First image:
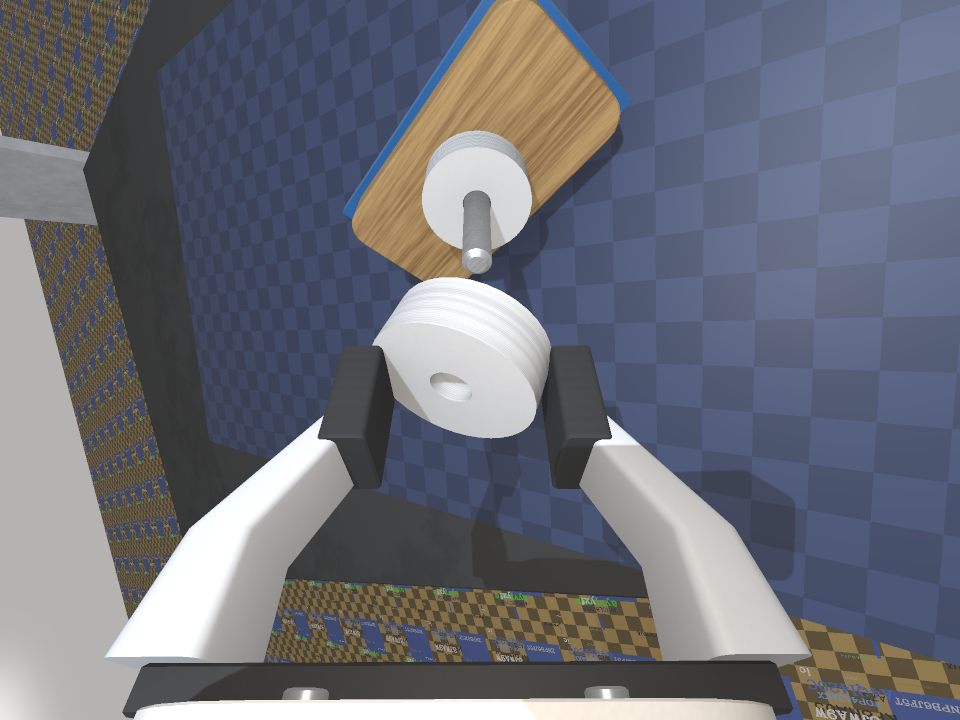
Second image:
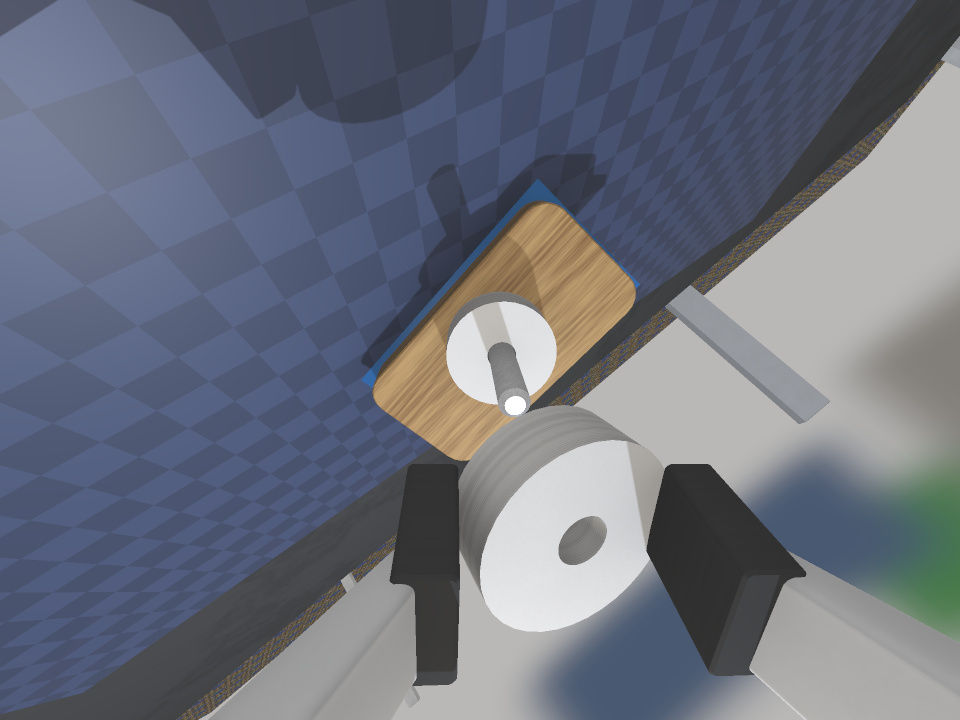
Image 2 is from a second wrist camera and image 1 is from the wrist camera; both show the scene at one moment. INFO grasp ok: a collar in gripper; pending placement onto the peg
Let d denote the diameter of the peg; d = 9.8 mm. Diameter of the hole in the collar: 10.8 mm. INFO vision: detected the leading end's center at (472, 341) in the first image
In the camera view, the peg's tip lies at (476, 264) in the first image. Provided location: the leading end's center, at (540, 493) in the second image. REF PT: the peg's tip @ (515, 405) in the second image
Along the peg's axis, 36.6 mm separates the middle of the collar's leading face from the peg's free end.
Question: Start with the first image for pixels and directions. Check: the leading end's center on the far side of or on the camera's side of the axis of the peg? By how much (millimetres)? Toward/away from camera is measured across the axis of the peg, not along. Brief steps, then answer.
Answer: The first image: leading end at (472, 341), peg at (476, 264)
The second image: leading end at (540, 493), peg at (515, 405)
Let g be the gap along the axis, d the offset away from the first image's camera, and s the offset to the right in the first image
s ≈ -1.0 mm
In the first image it looks 19.5 mm out along the axis: 0.57 g + 0.82 d + 0.01 s = 19.5
In the second image it looks 19.7 mm out along the axis: 0.49 g - 0.83 d - 0.26 s = 19.7
Solving: g = 36.7 mm, d = -1.7 mm
Final answer: camera's side, 1.7 mm

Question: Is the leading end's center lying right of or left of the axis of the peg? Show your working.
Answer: Leading end at (472, 341), peg at (476, 264)
Gap along the axis ≈ 36.6 mm
Pushed straight on, it lands at (473, 260)
Its miss has a component of 3.3 px left
Scale that way ≈ 3.14 px/mm
Offset = 3.3 / 3.14 = 1.1 mm
Final answer: left

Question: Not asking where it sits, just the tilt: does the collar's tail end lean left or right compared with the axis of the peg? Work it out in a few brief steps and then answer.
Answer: Leading end at (472, 341)
10 mm back along its center line: (459, 370)
If it were straight, that would be at (472, 370)
The difference has a component of 13.6 px left
At about 4.09 px/mm, that's 13.6 / 4.09 = 3.3 mm
Its tail end leans asin(3.3 / 10) = 19° that way, so its leading end points right
Final answer: left
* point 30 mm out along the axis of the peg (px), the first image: (476, 329)
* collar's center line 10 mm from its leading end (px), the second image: (566, 522)
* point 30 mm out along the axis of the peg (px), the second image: (532, 467)
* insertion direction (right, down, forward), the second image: [-0.05, -0.38, 0.92]
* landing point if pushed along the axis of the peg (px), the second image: (518, 411)

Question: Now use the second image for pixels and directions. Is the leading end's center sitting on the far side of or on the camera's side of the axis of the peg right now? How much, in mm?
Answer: far side, 2.0 mm

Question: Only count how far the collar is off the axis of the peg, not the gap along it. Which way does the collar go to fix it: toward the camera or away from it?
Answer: Toward the camera, 2.0 mm.
